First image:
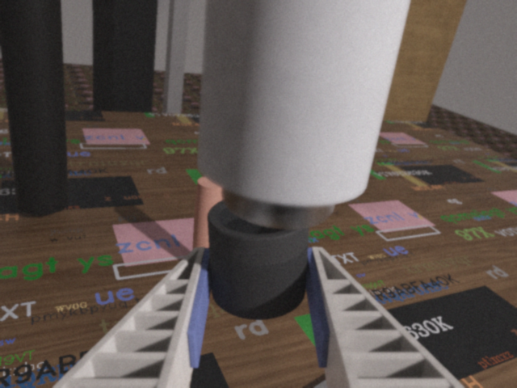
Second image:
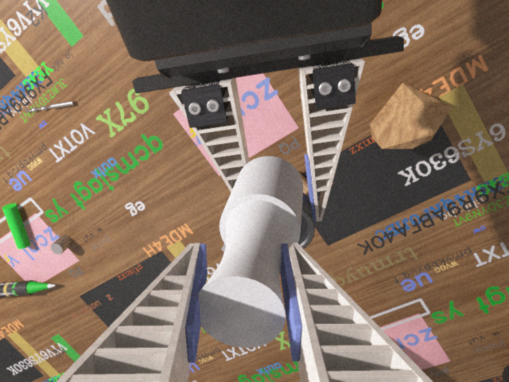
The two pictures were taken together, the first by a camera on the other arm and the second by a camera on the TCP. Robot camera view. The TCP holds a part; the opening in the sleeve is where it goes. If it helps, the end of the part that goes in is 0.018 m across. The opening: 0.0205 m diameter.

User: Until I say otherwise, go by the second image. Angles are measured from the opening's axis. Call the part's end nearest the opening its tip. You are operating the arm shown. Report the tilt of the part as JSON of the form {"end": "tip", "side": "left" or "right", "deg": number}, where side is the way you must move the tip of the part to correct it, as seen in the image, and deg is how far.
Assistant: {"end": "tip", "side": "left", "deg": 6}
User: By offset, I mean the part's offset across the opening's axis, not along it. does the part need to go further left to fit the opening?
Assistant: no
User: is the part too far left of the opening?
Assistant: yes
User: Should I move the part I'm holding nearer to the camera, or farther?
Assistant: I should move it farther.
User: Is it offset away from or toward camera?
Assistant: Toward
